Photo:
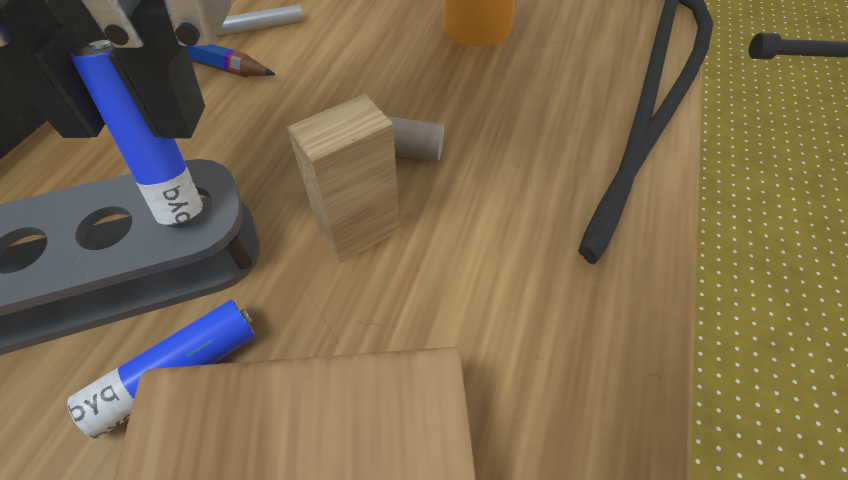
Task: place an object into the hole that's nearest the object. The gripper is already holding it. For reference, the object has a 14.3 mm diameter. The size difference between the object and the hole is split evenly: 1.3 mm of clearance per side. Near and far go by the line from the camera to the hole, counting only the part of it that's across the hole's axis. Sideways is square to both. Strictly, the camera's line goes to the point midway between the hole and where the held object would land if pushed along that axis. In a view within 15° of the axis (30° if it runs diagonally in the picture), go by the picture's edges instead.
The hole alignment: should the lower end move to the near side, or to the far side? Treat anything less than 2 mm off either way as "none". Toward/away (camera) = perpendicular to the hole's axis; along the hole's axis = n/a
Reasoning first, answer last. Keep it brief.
Lower end at (180, 212), hole at (185, 206)
Gap along the axis ≈ 3.2 mm
Pushed straight in, it lands at (184, 218)
Its miss has a component of 9.7 px to the near side
Scale that way ≈ 2.33 px/mm
Offset = 9.7 / 2.33 = 4.2 mm
Final answer: Far side
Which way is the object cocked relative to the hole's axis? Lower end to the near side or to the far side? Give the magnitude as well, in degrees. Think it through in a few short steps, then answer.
If it were straight, the object would be seen about 44° from end-on
It's seen about 63° from end-on
Its top leans 63 - 44 = 19° to the far side, so its lower end points to the near side
Final answer: Near side, 19°
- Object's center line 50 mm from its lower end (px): (101, 47)
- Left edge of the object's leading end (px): (156, 221)
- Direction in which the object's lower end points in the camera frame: [0.09, 0.79, 0.60]
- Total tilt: 20°
